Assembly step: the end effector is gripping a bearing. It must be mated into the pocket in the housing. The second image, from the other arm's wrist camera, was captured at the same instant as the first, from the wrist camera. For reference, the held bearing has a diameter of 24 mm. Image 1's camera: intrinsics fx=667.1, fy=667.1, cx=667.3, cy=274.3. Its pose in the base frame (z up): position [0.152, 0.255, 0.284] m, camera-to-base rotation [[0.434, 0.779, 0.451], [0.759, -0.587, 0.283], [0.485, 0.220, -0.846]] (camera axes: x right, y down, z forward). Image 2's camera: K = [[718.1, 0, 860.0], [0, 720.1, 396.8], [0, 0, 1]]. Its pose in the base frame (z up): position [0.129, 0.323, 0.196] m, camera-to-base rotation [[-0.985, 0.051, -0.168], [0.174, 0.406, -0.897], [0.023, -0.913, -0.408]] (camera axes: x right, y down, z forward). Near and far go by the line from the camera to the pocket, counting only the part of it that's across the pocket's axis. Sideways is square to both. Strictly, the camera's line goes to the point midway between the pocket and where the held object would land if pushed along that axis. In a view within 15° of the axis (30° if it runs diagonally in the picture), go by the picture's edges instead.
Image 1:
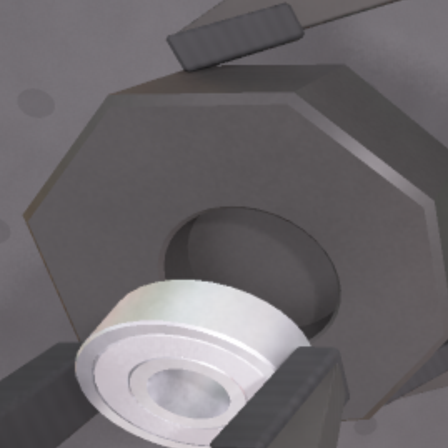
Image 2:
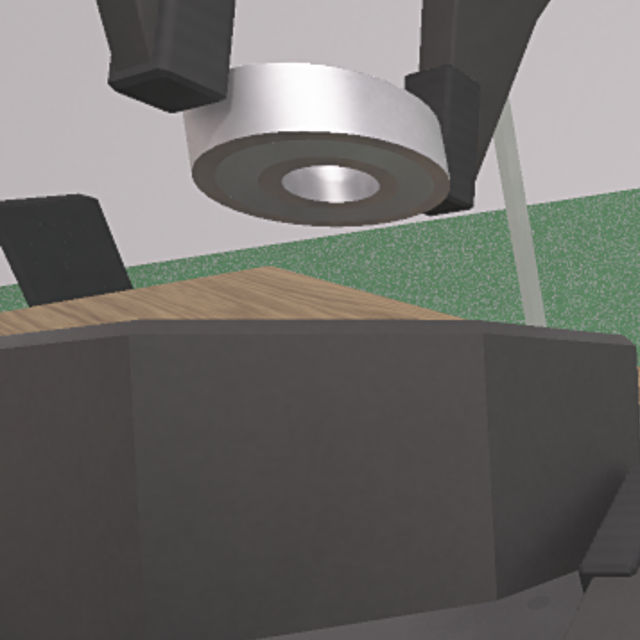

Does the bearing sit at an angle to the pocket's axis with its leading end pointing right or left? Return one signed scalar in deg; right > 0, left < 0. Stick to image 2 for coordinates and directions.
5

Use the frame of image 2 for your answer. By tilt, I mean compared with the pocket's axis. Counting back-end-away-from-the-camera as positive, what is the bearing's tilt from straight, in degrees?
11 degrees

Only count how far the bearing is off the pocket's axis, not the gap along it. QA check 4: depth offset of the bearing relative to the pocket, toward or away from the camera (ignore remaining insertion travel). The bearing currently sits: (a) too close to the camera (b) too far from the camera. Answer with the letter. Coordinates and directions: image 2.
a
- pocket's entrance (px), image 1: x=251, y=284
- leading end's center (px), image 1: x=216, y=350
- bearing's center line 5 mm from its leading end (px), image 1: x=199, y=378
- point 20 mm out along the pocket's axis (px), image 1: x=186, y=354
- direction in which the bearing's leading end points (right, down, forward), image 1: [-0.08, -0.62, 0.78]
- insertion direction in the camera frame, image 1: [-0.13, -0.44, 0.89]
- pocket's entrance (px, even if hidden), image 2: x=368, y=345
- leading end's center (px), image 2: x=332, y=184
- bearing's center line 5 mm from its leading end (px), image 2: x=325, y=144
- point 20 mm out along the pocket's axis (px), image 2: x=358, y=177
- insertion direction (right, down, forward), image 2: [0.05, 1.00, 0.01]
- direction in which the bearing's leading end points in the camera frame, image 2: [0.23, 0.97, -0.10]
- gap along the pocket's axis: 18.5 mm
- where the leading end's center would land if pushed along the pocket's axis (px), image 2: x=341, y=345
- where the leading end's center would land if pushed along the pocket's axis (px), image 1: x=272, y=286

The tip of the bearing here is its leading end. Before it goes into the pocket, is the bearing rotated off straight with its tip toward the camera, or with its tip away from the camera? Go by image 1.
It's rotated with its tip toward the camera.

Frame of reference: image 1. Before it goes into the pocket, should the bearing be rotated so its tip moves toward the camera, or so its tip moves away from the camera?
It should be rotated so its tip moves away from the camera.
